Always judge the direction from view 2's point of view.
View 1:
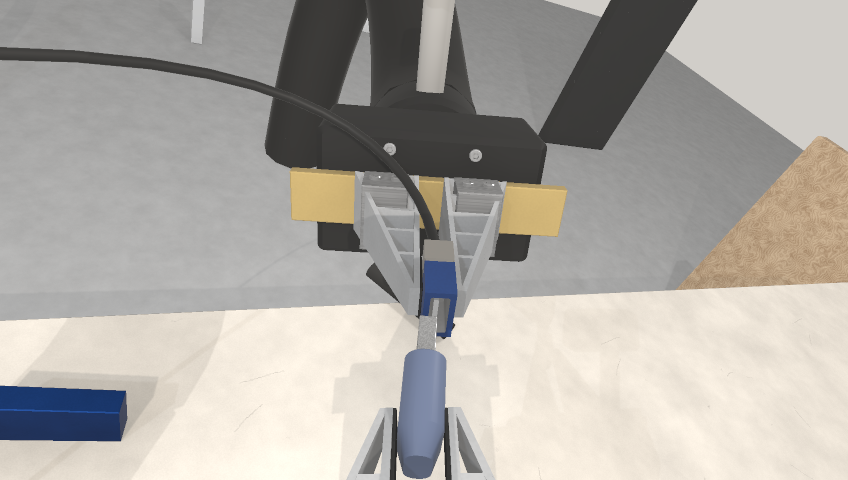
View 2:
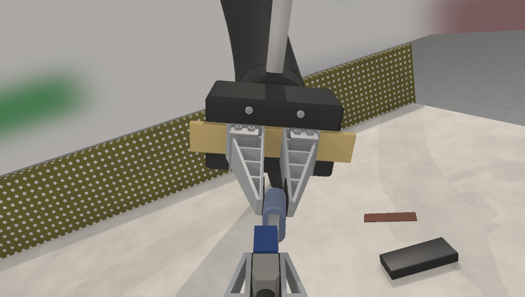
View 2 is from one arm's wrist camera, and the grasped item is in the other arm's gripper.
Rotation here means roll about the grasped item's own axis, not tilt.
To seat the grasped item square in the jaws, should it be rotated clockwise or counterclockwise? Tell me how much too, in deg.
Clockwise, 4°
